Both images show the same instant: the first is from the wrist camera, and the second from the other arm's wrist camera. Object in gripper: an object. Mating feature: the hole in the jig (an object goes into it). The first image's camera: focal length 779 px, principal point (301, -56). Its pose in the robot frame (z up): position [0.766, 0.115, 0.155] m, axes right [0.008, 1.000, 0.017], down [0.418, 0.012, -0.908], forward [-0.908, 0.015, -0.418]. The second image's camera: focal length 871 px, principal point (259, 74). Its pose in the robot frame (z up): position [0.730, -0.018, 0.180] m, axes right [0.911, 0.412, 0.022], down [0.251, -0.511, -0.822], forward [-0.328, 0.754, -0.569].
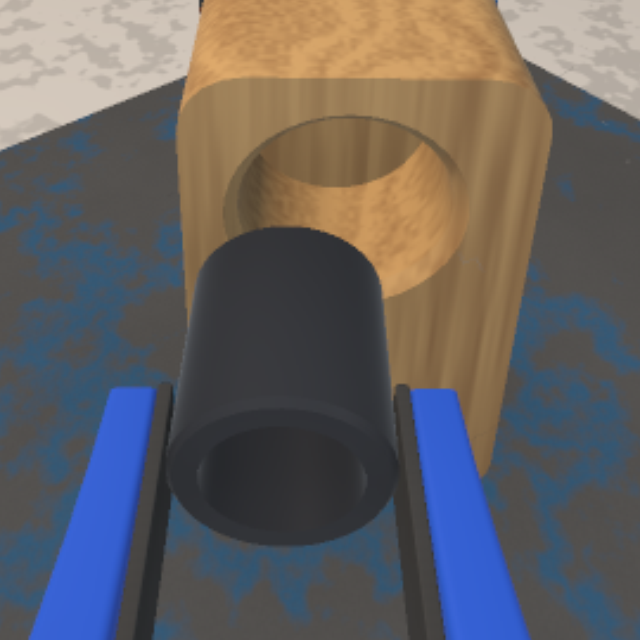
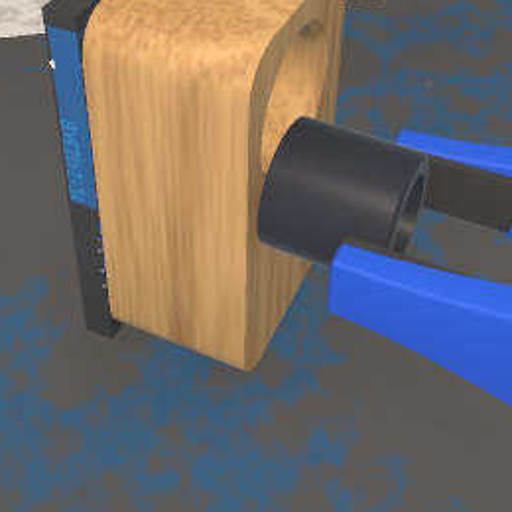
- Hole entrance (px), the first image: (346, 215)
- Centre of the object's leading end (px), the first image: (288, 296)
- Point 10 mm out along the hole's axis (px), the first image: (350, 269)
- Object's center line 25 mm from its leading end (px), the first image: (282, 461)
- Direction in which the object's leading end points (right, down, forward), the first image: [0.01, -0.42, 0.91]
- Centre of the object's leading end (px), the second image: (286, 180)
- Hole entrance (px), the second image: (296, 102)
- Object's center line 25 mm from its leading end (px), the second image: (396, 217)
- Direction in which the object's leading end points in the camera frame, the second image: [-0.90, -0.26, 0.35]
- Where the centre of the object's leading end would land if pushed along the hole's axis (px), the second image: (278, 177)
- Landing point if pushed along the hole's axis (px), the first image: (288, 287)
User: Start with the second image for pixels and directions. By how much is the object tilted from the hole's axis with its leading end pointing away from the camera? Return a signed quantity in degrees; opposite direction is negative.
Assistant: 1
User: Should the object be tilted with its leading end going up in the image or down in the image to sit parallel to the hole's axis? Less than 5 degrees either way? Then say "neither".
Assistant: neither
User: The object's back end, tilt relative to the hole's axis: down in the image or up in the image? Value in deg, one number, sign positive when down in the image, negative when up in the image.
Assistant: 1
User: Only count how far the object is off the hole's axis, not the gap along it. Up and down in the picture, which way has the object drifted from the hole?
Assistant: Down
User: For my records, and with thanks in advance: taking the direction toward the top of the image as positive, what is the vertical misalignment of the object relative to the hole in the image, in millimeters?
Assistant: -16.7 mm
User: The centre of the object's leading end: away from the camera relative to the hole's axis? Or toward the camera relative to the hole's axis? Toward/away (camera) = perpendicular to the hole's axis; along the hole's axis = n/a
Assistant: Away
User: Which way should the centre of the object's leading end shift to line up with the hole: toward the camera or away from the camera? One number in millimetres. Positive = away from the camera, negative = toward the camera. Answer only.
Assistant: -3.2
